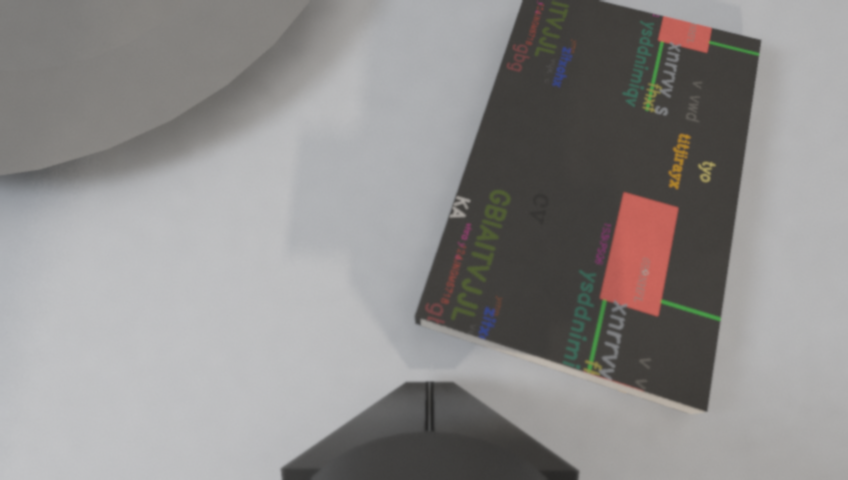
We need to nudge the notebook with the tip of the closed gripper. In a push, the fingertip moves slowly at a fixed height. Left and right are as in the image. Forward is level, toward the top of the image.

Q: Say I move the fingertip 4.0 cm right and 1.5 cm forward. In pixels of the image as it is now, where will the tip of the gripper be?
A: (560, 337)

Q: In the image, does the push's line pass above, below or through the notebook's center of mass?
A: Below it

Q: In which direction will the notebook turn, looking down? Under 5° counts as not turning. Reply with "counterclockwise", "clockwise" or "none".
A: counterclockwise

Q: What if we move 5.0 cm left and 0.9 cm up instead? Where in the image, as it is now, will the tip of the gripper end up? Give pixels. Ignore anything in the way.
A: (253, 385)

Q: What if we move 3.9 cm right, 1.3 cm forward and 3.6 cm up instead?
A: (588, 322)

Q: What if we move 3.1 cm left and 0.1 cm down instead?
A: (328, 388)

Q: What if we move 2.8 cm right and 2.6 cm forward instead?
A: (519, 304)
